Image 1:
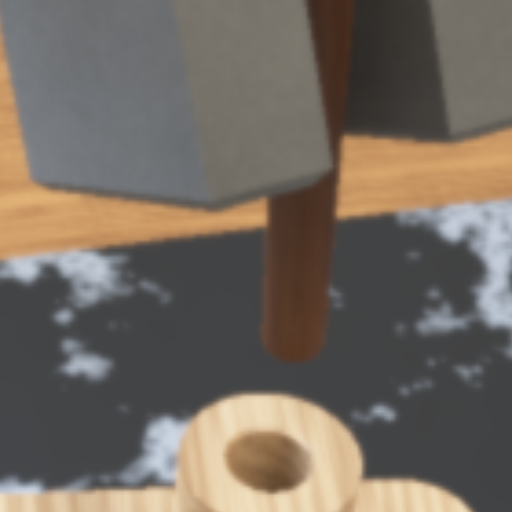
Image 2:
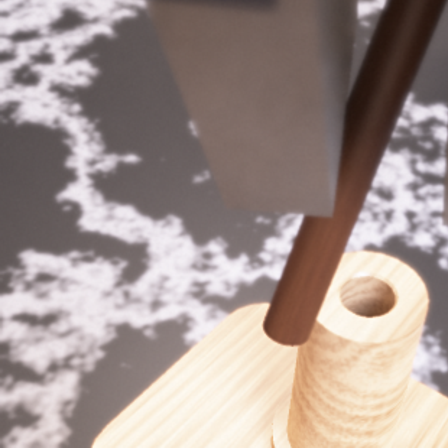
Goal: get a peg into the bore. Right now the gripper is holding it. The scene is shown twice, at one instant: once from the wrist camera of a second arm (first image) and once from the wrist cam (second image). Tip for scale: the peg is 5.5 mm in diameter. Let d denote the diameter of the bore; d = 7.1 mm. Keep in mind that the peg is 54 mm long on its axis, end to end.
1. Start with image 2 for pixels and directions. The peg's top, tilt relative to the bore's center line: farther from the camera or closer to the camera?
Farther

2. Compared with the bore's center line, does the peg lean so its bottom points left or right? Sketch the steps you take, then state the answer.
Bottom at (286, 329)
30 mm back along its center line: (377, 99)
If it were straight, that would be at (314, 109)
The difference has a component of 58.9 px right
At about 10.37 px/mm, that's 58.9 / 10.37 = 5.7 mm
Its top leans asin(5.7 / 30) = 11° that way, so its bottom points left
Answer: Left

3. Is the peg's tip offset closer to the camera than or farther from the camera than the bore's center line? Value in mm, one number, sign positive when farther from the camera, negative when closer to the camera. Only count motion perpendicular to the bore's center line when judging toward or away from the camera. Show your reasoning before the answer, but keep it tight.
Image 2: bottom at (286, 329), bore at (368, 294)
Image 1: bottom at (293, 336), bore at (270, 458)
Let g be the gap along the axis, d the offset away from image 2's camera, and s the offset to the right in image 2
s ≈ -8.9 mm
In image 2 it looks -5.3 mm out along the axis: 0.7 g + 0.71 d + 0.04 s = -5.3
In image 1 it looks 10.9 mm out along the axis: 0.7 g - 0.54 d - 0.47 s = 10.9
Solving: g = 2.4 mm, d = -9.3 mm
Answer: -9.3
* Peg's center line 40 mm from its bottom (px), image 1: (312, 15)
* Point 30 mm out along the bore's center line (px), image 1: (306, 168)
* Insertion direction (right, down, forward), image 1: [0.03, 0.65, 0.76]
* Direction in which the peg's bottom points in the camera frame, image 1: [0.12, 0.44, 0.89]
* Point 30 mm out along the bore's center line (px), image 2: (407, 94)
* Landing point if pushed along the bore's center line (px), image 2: (284, 343)
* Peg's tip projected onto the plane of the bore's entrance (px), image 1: (291, 356)

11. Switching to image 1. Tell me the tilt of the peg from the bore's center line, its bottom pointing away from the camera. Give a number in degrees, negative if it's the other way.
14

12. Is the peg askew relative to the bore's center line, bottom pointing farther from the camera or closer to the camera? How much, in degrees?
Farther, 14°
